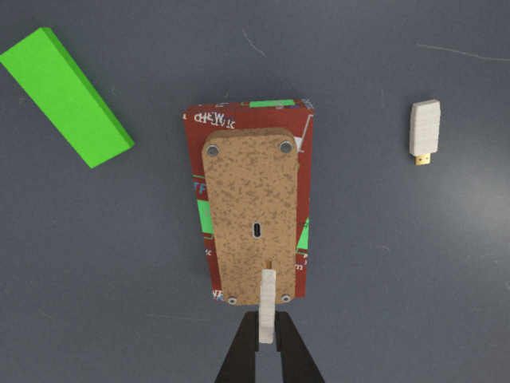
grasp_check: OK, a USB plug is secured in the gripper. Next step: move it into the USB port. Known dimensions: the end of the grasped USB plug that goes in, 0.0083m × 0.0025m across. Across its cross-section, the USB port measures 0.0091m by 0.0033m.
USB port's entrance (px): (257, 230)
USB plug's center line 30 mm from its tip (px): (266, 324)
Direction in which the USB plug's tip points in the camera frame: [0.08, -0.55, 0.83]
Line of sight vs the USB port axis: 37°
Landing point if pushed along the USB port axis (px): (267, 238)
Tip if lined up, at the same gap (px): (257, 257)
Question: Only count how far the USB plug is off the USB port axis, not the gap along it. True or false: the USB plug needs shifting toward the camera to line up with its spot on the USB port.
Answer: True
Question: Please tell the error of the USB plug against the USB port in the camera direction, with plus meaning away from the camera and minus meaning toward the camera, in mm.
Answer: +6.1 mm
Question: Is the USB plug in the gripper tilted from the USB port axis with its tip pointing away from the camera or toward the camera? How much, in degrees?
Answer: Toward, 4°
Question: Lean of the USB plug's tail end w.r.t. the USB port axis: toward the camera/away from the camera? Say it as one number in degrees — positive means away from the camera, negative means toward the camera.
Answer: 4
